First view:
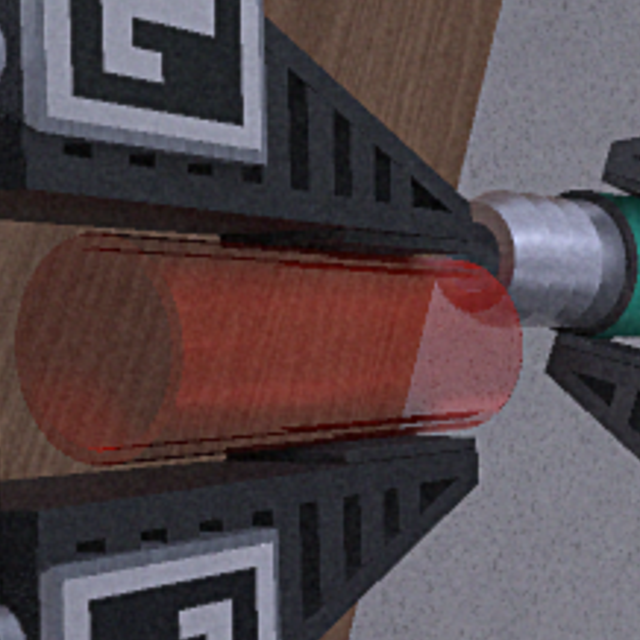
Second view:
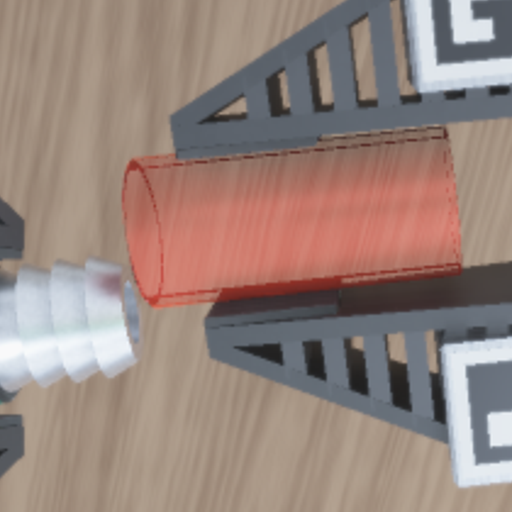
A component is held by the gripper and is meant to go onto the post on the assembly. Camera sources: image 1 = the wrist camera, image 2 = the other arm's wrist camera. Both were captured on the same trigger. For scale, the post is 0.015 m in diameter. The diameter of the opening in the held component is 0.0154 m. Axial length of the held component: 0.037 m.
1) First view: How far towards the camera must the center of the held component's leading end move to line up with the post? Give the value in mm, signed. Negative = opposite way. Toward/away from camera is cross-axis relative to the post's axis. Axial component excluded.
-0.7

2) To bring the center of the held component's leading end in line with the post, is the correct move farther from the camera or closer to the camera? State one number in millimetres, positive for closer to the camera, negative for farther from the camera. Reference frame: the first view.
-0.7

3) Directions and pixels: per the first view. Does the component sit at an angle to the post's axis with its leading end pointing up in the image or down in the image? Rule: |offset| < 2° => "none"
none

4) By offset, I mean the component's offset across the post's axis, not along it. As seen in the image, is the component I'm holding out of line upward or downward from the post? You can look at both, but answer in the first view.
downward

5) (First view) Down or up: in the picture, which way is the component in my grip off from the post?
down
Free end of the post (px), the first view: (473, 257)
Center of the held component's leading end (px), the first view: (454, 345)
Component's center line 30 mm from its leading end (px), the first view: (179, 348)
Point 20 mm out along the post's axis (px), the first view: (300, 245)
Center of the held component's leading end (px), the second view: (144, 233)
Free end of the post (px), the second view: (132, 312)
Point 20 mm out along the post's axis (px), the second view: (298, 290)
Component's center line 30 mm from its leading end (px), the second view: (397, 207)
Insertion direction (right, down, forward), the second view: [-0.98, 0.14, -0.11]
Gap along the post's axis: 3.1 mm
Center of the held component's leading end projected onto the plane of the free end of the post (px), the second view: (117, 237)
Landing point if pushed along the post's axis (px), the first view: (477, 344)
